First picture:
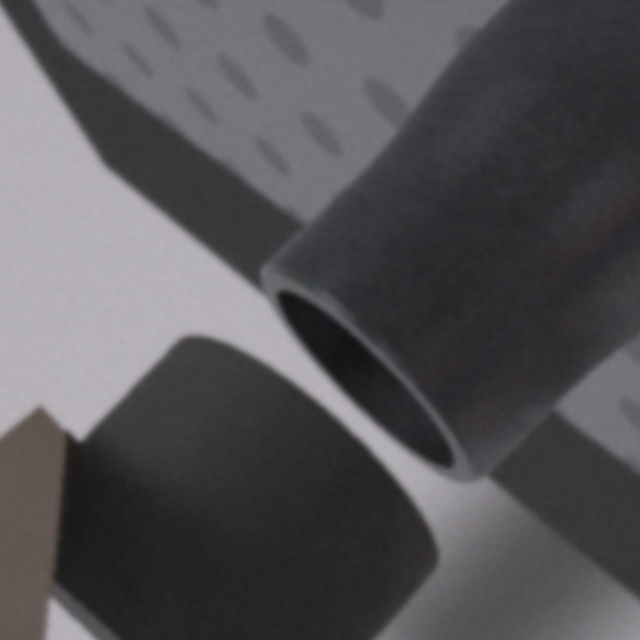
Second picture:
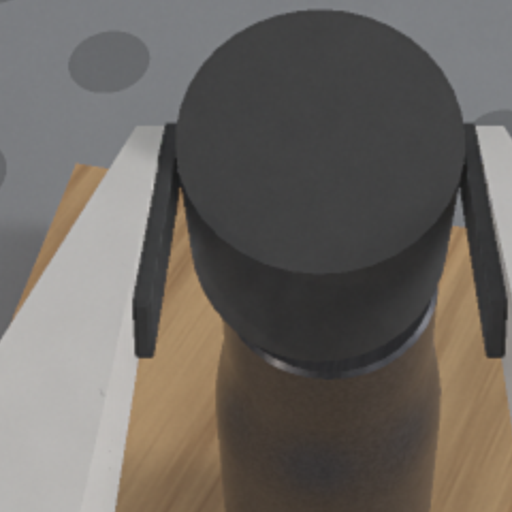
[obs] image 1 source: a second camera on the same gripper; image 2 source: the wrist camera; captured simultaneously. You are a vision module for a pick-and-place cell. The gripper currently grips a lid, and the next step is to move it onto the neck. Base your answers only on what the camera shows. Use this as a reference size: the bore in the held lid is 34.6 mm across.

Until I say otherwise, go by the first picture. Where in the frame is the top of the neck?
[363, 380]
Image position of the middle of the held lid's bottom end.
[302, 457]
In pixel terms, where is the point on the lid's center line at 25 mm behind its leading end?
[147, 627]
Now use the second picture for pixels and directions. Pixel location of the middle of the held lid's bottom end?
[319, 229]
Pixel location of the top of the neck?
[329, 271]
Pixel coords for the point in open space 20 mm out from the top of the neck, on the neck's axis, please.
[329, 189]
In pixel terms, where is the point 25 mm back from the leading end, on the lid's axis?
[320, 146]
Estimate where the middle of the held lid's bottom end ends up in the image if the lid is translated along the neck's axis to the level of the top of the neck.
[319, 271]
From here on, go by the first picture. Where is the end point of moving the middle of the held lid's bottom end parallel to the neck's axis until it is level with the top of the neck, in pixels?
[371, 389]
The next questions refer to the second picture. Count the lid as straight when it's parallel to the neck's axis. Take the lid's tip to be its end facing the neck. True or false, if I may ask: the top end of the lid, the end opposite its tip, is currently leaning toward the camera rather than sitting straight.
True
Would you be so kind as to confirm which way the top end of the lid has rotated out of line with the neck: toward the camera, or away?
Toward
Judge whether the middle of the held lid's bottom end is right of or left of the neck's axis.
Left
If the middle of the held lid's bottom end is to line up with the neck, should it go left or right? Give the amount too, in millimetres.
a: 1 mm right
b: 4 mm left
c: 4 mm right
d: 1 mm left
a
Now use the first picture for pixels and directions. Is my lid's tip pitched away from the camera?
Yes.
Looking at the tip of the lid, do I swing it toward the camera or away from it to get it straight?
Toward
